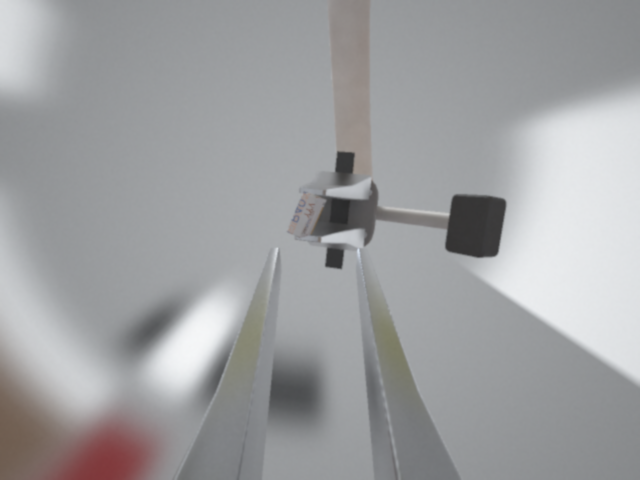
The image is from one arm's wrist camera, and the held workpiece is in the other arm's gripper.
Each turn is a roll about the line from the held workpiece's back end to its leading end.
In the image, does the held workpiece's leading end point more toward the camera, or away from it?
toward
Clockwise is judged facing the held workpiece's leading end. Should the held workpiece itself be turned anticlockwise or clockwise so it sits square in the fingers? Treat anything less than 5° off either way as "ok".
anticlockwise
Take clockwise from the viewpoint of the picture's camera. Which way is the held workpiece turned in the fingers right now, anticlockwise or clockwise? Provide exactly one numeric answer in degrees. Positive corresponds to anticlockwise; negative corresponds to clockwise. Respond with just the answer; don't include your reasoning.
-18
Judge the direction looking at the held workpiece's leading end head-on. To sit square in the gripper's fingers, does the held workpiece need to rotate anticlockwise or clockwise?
anticlockwise
